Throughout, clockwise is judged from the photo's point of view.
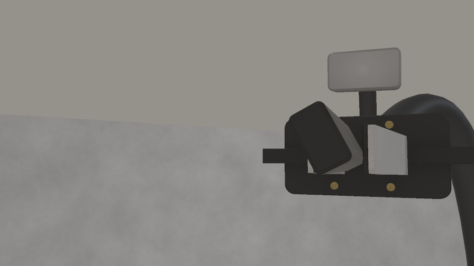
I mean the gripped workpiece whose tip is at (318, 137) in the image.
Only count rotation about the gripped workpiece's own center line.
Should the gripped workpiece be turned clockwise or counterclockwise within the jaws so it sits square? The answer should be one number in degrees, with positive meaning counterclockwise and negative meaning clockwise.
-27
